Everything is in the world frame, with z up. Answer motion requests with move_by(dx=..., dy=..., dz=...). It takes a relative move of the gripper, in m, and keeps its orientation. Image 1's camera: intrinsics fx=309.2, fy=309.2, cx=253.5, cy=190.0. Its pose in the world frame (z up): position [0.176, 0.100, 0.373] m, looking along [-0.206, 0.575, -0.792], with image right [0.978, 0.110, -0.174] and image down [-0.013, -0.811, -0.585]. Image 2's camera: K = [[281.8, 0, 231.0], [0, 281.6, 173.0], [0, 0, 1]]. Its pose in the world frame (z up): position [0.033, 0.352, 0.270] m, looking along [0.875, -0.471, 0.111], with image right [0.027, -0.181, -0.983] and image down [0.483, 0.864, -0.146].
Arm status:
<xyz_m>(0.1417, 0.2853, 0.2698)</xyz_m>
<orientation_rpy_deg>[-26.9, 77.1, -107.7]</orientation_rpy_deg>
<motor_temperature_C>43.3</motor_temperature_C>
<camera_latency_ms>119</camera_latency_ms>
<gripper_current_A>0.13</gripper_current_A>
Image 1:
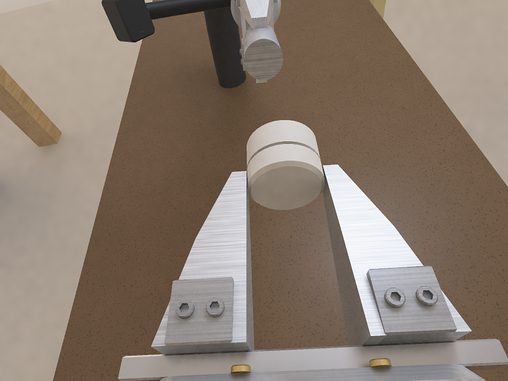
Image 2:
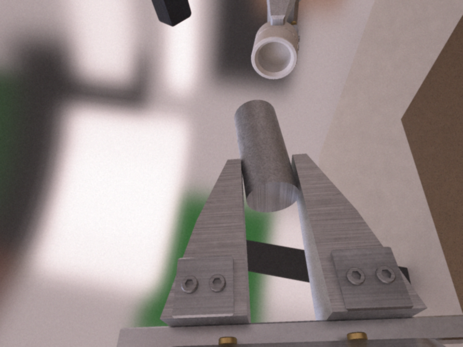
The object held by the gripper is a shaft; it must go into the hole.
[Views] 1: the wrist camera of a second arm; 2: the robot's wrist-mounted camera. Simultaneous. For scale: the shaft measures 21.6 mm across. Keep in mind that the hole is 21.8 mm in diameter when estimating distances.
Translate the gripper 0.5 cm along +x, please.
move_by(dx=0.0050, dy=0.0000, dz=0.0000)

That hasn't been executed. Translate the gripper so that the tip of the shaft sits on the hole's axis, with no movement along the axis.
move_by(dx=0.0040, dy=0.0005, dz=-0.0058)

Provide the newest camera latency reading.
119 ms
